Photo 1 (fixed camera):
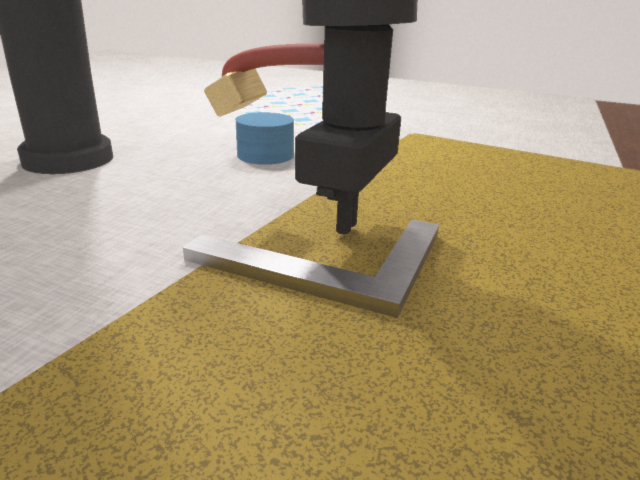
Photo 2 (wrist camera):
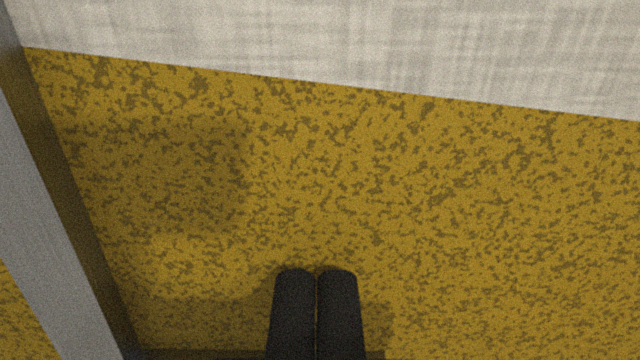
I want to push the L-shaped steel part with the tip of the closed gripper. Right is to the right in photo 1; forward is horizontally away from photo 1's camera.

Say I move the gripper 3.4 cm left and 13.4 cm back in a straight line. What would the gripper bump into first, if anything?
The L-shaped steel part
